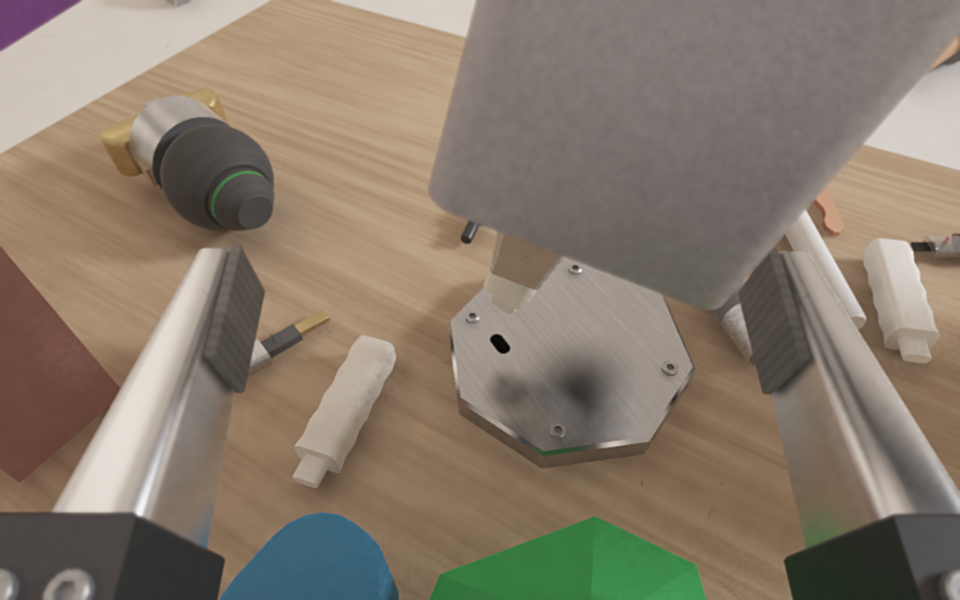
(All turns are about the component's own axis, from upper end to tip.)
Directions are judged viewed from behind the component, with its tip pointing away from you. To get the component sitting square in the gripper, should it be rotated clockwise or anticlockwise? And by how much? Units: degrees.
19.4° anticlockwise

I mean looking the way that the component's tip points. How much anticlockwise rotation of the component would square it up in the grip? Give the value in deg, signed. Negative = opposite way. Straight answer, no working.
19.4

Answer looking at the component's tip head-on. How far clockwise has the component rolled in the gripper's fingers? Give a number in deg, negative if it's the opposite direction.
-19.4
